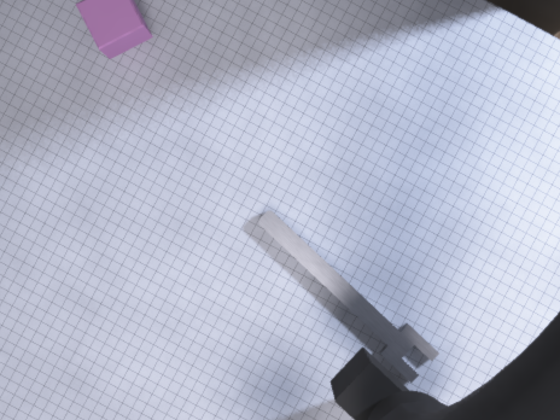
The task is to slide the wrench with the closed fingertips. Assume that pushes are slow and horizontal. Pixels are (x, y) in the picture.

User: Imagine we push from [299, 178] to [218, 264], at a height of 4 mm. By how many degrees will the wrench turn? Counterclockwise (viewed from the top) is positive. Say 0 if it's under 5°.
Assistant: 23
